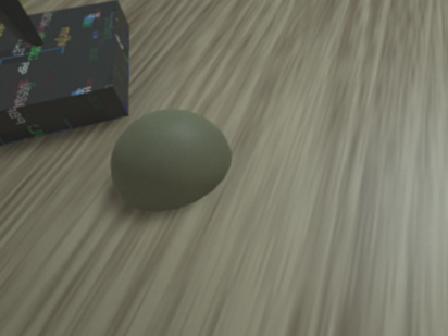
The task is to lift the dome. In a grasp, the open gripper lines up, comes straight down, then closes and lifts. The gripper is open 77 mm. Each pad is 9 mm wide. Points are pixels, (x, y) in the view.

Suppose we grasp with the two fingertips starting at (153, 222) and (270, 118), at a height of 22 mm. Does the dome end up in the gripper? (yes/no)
no
